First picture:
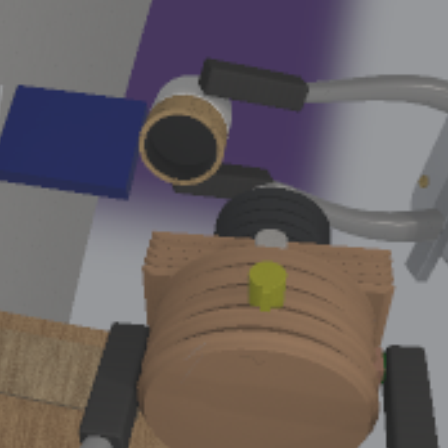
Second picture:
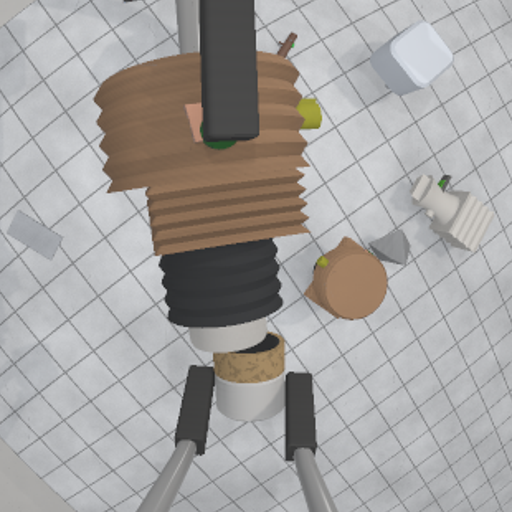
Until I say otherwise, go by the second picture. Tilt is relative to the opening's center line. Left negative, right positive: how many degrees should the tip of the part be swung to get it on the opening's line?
-5°
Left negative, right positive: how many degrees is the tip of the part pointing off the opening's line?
5°
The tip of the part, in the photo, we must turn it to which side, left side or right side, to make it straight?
left
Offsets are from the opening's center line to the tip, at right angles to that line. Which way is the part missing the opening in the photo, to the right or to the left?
It's missing it to the left.
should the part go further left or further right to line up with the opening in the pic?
further right
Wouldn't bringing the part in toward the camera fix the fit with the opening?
No
